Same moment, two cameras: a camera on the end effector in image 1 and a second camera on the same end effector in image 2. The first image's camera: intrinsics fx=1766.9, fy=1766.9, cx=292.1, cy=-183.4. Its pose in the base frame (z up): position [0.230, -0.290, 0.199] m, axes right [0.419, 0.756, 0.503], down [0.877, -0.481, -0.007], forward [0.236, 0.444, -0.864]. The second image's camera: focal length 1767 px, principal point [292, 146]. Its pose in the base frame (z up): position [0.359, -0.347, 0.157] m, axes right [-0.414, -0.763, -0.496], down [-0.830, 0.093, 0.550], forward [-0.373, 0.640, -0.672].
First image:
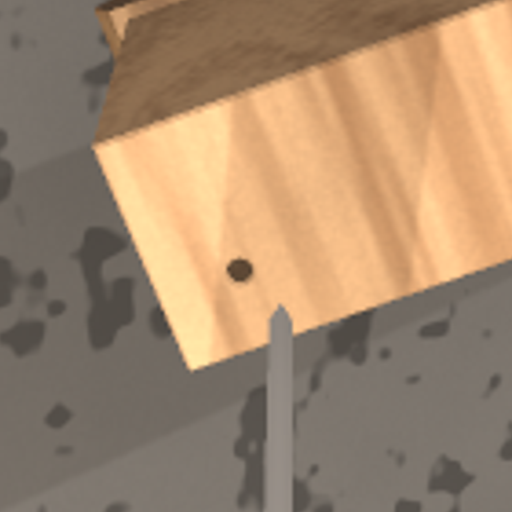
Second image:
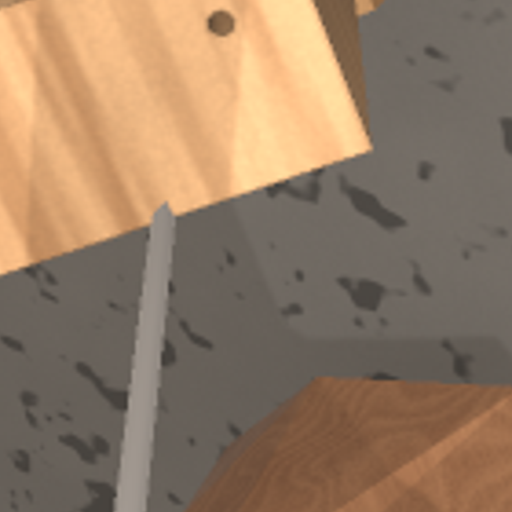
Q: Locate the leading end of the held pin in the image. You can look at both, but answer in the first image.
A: [280, 305]

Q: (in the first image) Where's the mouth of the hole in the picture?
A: [239, 271]

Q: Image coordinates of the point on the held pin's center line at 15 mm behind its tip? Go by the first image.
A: [279, 396]

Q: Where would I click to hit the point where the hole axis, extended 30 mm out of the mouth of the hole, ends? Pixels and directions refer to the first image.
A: [229, 438]

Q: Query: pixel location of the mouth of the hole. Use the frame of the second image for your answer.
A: [221, 25]

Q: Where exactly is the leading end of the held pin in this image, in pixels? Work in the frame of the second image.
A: [165, 202]

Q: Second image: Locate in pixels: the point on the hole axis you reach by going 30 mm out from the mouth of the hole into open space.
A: [211, 173]

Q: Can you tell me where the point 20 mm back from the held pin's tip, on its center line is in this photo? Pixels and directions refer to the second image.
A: [150, 330]

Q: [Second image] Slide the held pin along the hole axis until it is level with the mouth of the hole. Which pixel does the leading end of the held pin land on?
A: [177, 97]

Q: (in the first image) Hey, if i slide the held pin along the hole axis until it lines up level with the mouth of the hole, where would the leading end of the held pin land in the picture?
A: [282, 203]

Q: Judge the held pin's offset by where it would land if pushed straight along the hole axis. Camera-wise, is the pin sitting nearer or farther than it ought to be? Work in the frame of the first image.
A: nearer

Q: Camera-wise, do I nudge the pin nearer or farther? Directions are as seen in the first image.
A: farther
